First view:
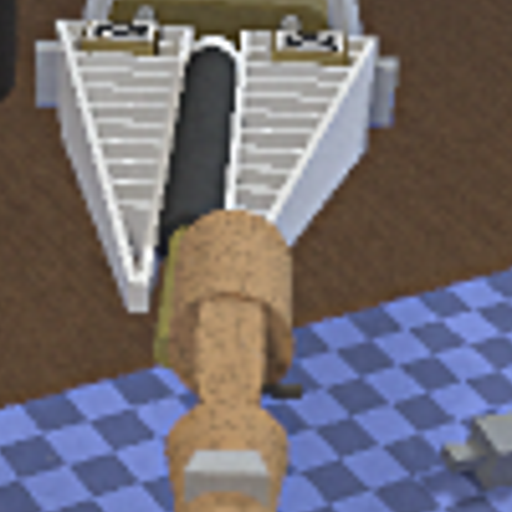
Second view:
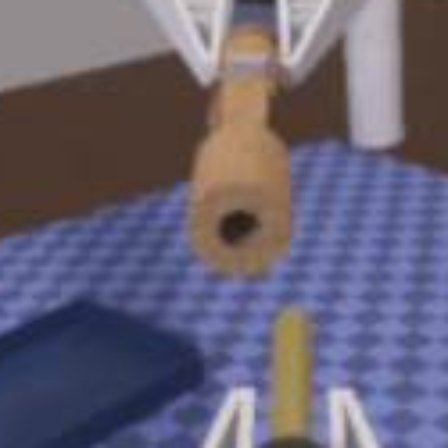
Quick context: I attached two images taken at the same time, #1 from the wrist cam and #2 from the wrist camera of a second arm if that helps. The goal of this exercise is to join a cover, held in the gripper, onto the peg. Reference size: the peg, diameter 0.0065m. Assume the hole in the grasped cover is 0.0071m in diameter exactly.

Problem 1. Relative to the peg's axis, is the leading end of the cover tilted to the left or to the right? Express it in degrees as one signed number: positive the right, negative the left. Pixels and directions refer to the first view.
-1
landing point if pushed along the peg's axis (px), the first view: [233, 257]
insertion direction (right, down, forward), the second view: [-0.01, 0.61, -0.79]
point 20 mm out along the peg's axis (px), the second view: [293, 267]
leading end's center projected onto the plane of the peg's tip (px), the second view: [239, 235]
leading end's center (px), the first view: [233, 263]
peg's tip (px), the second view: [292, 325]
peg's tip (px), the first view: [173, 352]
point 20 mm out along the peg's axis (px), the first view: [164, 424]
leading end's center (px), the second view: [239, 230]
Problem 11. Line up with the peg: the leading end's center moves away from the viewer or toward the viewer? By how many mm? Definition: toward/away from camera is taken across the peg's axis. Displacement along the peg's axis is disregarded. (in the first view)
17.3 mm away
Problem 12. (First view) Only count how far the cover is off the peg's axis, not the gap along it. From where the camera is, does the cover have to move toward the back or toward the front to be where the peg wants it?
back
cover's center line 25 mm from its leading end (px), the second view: [243, 167]
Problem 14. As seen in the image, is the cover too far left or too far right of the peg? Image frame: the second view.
Too far left
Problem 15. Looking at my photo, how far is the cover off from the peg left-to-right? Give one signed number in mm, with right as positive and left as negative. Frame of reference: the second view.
-9.5 mm
